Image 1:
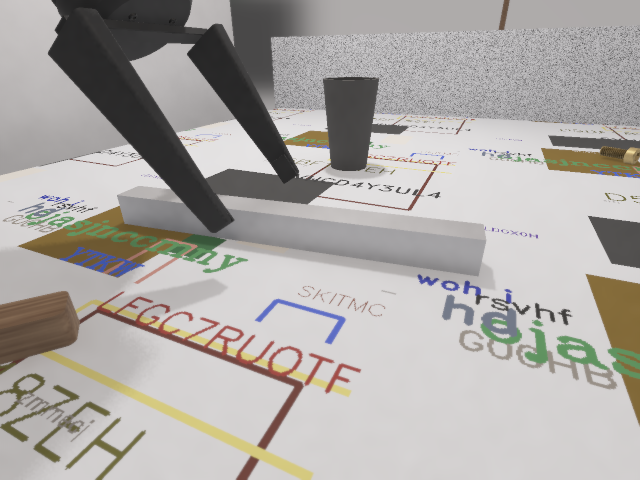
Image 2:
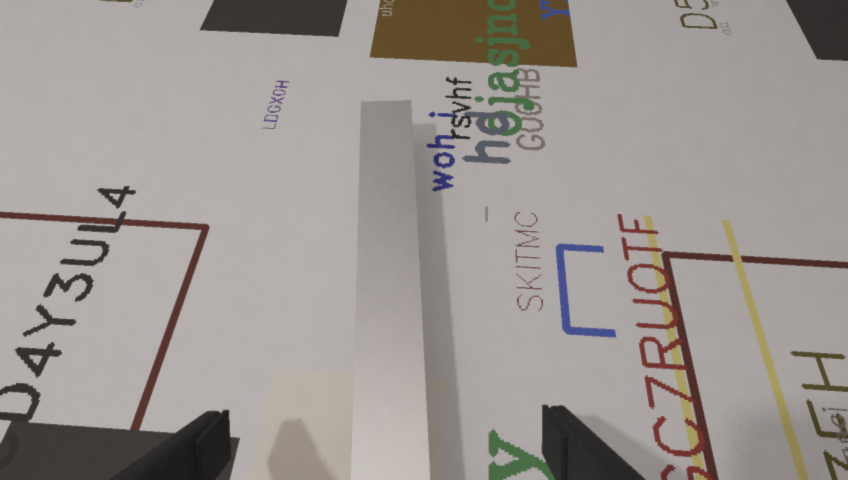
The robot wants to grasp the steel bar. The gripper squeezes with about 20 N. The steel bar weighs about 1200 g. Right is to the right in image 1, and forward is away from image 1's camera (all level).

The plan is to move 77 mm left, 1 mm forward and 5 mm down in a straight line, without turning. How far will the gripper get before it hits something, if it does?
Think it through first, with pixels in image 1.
Path of the gripper's tip: (263, 199) to (155, 205)
Height above the table: 29 mm to 24 mm
Nothing is in the way.
Answer: All the way
